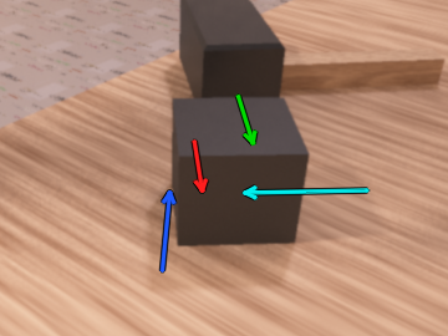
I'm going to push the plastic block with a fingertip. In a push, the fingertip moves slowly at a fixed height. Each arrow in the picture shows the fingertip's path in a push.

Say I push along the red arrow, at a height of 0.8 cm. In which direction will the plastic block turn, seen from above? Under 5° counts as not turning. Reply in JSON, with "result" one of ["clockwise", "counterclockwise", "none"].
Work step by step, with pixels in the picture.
The push goes from (194, 141) to (202, 190).
In the picture, it goes mostly down.
The center of mass is at (232, 169). Projected to the push's height, it's at (230, 198).
The push's line passes left of the center of mass.
Pushing down, left of the center of mass, turns it counterclockwise.
Answer: {"result": "counterclockwise"}
